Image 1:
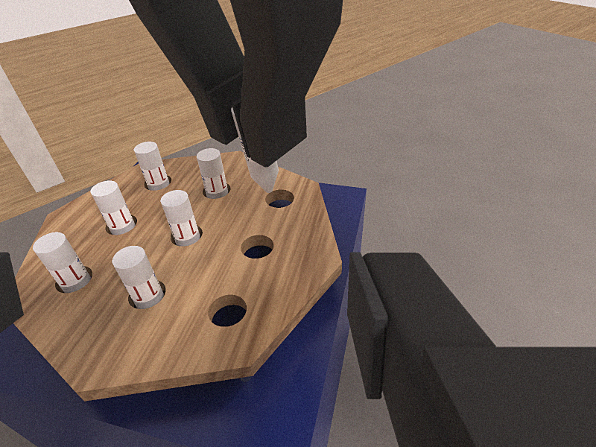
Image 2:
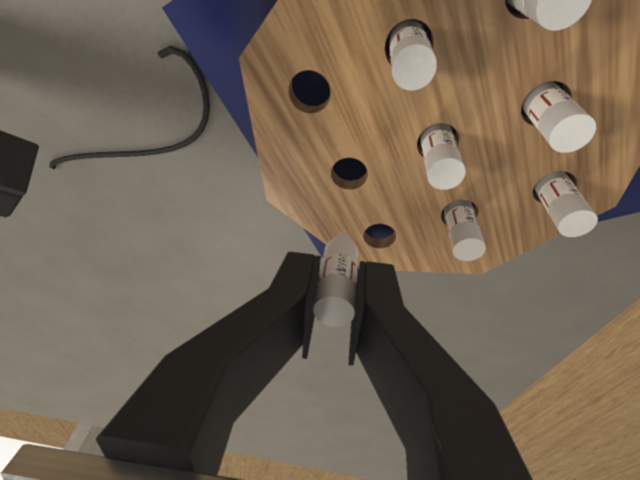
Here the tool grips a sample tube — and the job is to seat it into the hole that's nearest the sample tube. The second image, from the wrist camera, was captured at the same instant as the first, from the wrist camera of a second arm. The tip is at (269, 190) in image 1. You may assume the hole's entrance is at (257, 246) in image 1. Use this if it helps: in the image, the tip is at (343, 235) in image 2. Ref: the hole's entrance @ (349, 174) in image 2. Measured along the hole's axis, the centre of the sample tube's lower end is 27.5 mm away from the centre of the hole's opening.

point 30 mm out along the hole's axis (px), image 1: (249, 199)
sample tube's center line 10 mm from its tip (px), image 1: (265, 174)
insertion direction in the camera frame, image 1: [0.04, 0.73, 0.68]
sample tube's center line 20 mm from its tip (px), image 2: (339, 264)
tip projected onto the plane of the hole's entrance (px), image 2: (347, 196)
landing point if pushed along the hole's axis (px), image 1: (274, 233)

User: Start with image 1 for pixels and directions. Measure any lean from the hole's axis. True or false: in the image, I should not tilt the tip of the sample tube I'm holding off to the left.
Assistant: False

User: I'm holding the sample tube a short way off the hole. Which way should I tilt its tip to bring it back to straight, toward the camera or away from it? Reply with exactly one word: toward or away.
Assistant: toward

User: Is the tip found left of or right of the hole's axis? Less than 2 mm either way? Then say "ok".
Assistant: right

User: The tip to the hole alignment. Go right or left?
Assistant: left

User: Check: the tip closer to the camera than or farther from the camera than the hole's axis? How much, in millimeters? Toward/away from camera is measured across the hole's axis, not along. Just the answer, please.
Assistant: 7.6 mm farther
